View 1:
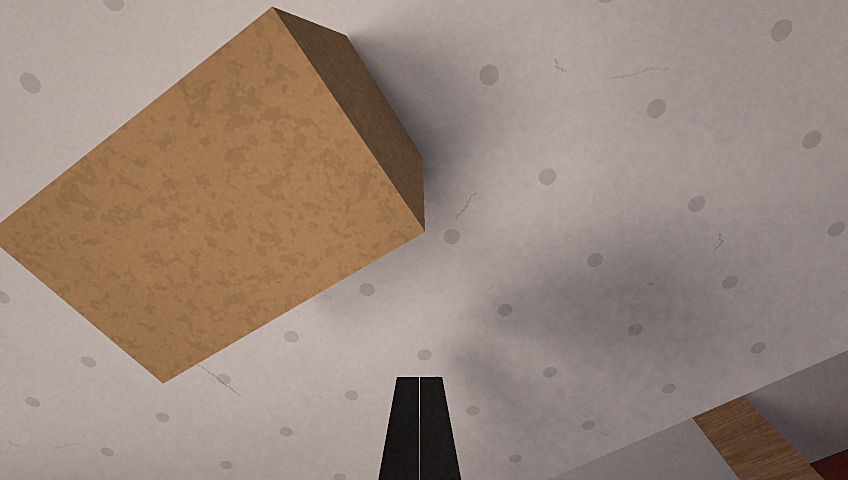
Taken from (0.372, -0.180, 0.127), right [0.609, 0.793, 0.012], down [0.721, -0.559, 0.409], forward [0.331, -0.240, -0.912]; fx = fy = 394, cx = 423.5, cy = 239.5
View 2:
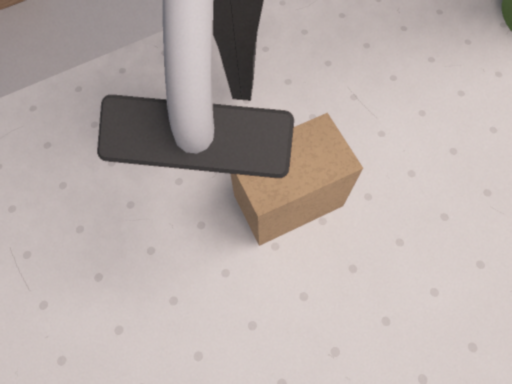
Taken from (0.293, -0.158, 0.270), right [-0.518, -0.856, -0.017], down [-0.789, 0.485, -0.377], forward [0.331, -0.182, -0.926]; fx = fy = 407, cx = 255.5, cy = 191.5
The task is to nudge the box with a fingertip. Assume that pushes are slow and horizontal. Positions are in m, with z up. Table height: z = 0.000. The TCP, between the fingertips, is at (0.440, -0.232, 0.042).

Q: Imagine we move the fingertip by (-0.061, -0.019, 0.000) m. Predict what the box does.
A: It slides, and turns clockwise by about 25° (seen from above).
